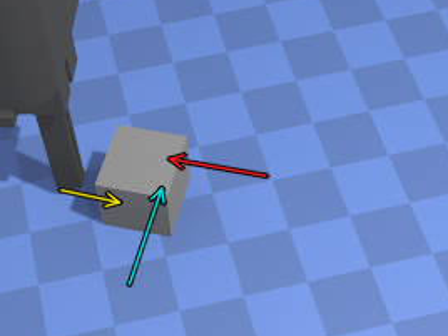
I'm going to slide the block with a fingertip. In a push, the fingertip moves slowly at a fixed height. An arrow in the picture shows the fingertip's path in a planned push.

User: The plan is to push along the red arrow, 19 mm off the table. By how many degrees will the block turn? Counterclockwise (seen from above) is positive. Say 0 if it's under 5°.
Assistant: 21
